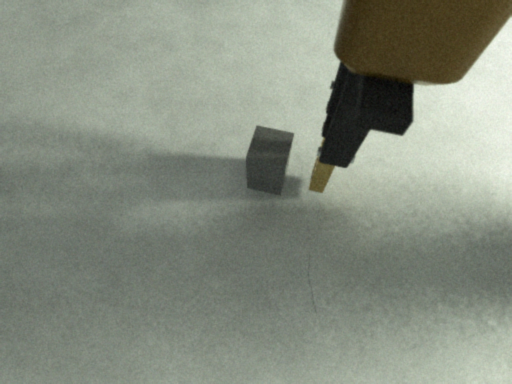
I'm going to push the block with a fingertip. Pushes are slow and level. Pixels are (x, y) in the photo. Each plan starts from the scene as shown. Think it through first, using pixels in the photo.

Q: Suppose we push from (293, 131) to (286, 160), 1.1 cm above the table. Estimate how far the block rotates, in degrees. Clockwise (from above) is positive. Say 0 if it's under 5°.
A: Center of mass: (269, 162)
Looking along the push, its line passes 1.0 cm left of the center of mass.
Pushing on the left turns it clockwise.
Answer: 23

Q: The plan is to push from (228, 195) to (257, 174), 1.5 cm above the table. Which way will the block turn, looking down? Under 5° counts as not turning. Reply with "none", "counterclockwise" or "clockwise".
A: Center of mass: (269, 162)
The line of the push goes through the center of mass.
The fingertip meets that side 36° from head-on, so it slides along it, and the force ends up left of the center of mass.
That turns it clockwise.
Answer: clockwise
